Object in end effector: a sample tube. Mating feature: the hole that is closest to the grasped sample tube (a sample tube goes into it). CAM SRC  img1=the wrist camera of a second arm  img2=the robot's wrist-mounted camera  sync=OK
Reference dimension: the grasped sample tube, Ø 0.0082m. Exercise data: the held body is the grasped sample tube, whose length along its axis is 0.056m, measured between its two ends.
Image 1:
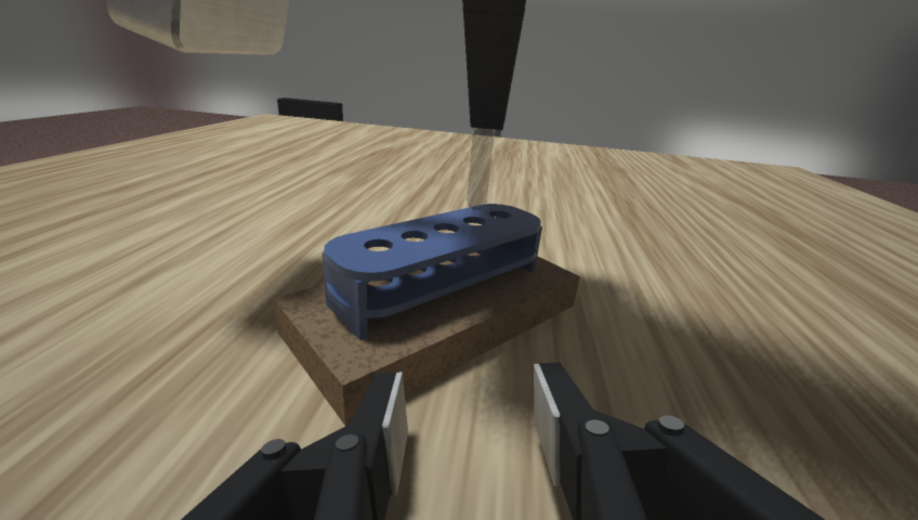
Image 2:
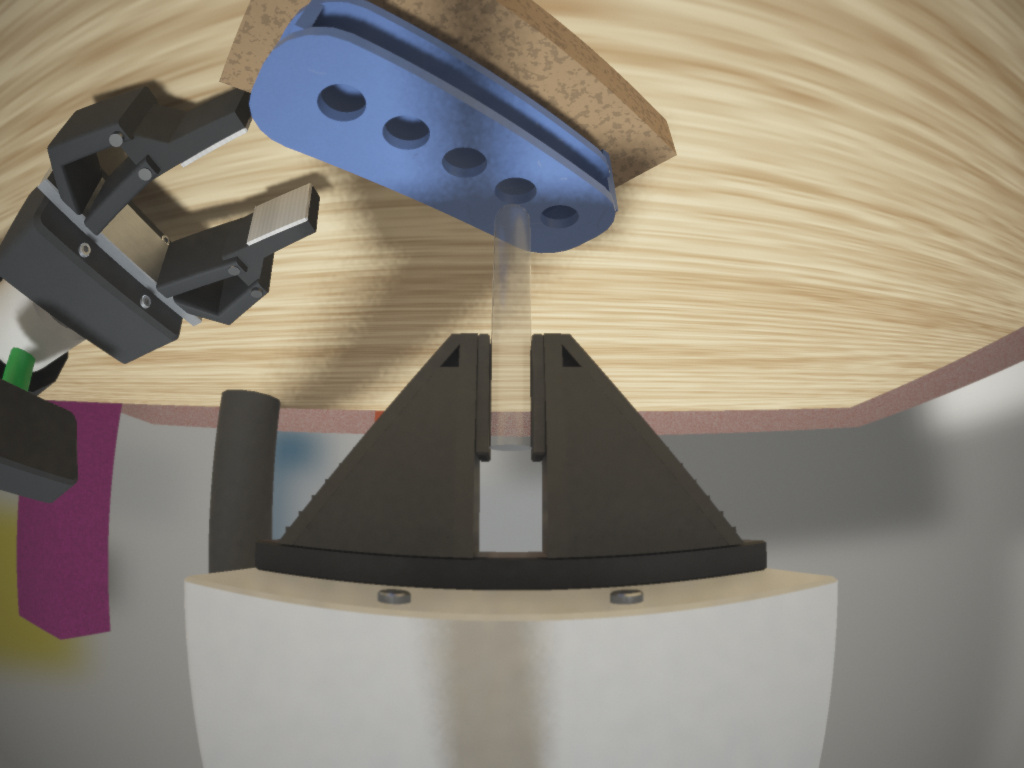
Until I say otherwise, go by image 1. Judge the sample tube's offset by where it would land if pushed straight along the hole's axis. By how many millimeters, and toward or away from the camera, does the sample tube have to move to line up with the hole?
0.8 mm away from the camera.

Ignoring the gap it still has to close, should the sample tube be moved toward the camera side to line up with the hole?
No
